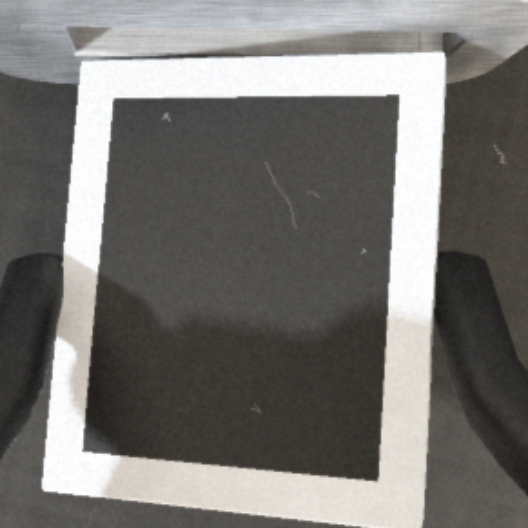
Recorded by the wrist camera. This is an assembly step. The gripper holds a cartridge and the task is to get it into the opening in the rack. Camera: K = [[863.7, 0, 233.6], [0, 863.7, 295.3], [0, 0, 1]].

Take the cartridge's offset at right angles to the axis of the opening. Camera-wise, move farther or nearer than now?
Nearer
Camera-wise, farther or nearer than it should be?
Farther
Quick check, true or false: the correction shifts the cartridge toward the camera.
True
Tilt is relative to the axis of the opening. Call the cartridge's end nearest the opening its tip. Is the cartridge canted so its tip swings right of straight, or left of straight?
Right
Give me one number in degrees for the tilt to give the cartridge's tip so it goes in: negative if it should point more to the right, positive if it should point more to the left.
+4°
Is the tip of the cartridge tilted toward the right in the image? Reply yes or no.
yes
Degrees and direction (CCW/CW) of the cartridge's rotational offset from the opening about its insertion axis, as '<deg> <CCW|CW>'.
18 CCW
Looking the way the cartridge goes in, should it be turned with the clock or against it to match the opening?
With it
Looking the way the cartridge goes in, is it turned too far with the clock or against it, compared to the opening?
Against it
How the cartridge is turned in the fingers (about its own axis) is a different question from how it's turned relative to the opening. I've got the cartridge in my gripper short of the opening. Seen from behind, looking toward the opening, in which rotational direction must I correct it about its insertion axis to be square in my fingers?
Clockwise
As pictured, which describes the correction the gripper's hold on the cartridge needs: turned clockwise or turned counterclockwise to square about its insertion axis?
It needs to be turned clockwise.
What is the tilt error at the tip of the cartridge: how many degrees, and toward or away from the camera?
6° away from the camera
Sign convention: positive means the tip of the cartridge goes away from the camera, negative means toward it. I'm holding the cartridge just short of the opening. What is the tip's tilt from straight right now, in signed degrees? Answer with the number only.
6
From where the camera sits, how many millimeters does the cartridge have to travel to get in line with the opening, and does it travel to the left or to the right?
1 mm, to the right
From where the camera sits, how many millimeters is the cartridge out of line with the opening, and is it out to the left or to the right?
1 mm, to the left
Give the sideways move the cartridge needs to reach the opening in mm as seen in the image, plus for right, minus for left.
+1 mm
